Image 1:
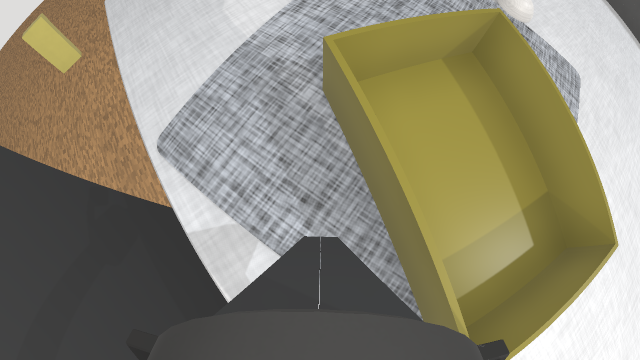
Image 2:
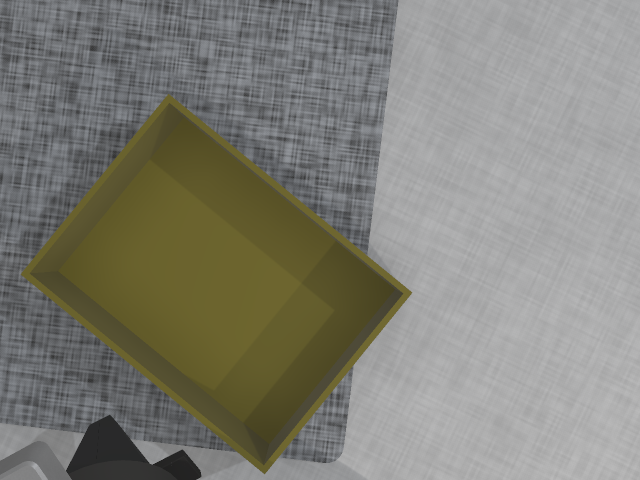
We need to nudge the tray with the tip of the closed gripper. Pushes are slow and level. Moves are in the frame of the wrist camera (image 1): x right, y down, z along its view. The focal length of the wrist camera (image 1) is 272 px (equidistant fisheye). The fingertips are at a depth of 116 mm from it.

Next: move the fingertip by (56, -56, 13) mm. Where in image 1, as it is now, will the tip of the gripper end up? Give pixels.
(431, 125)

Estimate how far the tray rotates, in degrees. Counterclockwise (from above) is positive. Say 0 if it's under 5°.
-15
